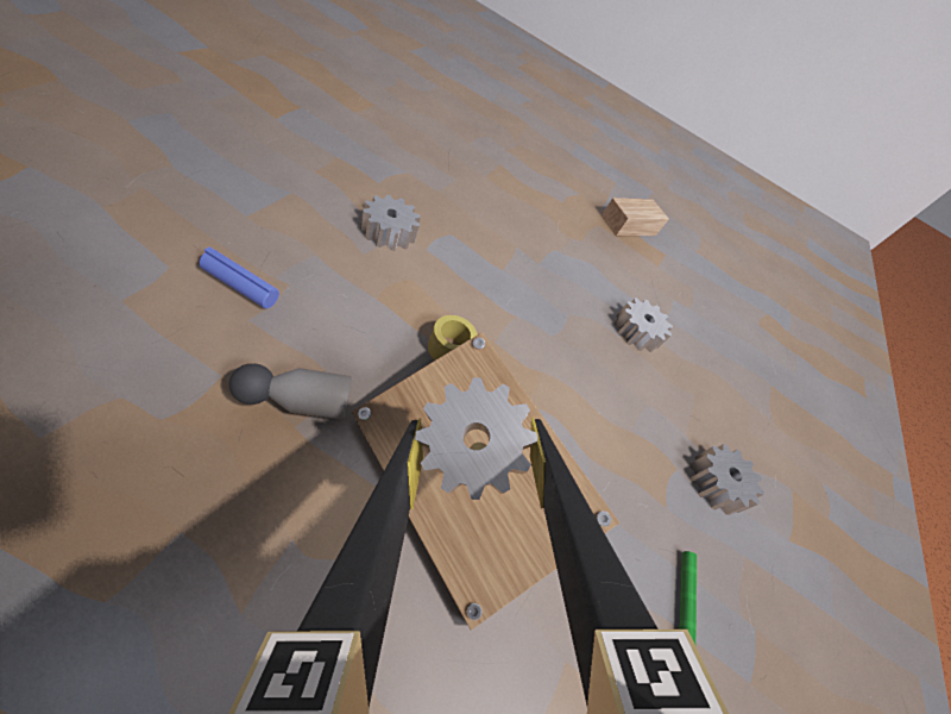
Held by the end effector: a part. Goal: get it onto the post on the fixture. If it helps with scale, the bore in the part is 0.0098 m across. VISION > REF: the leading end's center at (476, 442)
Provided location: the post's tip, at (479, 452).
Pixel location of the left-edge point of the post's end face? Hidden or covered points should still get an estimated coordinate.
(468, 452)
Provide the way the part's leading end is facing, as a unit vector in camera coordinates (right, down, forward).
[0.00, 0.30, 0.95]
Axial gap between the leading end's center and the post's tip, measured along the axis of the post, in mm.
Can't tell exactly from nearly end-on: about 0 to 8 mm. A side view would help.
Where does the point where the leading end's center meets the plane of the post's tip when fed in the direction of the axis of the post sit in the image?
(476, 443)
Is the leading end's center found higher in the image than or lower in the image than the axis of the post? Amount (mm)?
3.6 mm higher
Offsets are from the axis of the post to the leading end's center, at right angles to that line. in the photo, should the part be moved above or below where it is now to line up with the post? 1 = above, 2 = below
2
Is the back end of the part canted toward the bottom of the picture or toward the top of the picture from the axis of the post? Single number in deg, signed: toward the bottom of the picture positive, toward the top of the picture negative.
5
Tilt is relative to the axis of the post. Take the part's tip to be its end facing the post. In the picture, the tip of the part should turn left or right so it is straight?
right
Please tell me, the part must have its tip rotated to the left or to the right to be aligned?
To the right.
